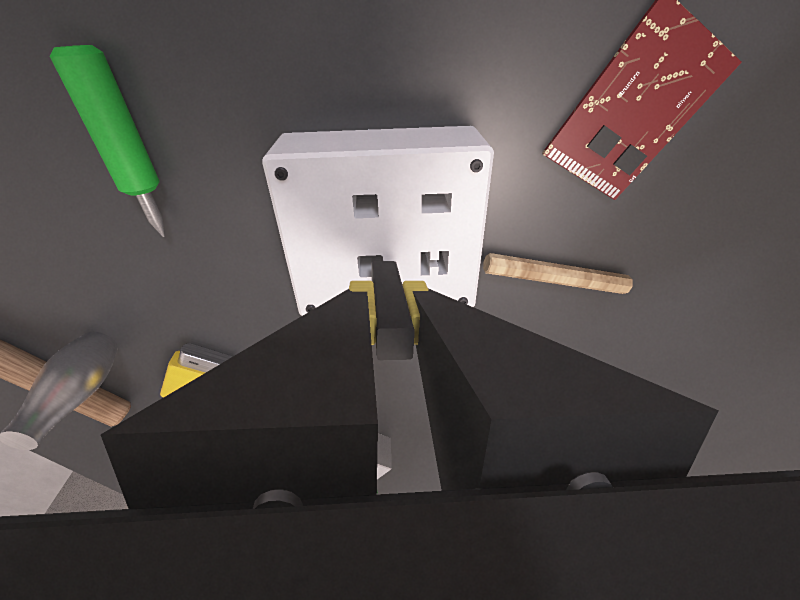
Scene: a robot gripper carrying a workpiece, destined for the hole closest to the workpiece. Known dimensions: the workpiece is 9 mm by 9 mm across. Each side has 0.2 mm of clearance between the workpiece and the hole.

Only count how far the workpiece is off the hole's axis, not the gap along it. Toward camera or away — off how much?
0.9 mm away from the camera.

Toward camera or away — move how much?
0.9 mm toward the camera.
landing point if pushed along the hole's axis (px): (383, 268)
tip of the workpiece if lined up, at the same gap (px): (370, 270)
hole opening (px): (370, 266)
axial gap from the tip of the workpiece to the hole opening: 2.8 mm
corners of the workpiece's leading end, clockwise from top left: (371, 261), (396, 261), (395, 284), (371, 284)

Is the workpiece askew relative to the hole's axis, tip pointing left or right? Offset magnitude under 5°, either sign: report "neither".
neither
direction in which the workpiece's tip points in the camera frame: [-0.09, -0.41, 0.91]
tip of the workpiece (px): (383, 272)
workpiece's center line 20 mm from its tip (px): (387, 295)
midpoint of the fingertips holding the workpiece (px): (387, 292)

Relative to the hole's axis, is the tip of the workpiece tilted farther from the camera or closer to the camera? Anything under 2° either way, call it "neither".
farther
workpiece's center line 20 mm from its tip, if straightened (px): (384, 307)

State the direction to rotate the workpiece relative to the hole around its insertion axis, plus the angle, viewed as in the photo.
counterclockwise, 4.6°

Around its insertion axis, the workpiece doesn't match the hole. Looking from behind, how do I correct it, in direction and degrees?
Counter-clockwise by 4.6°
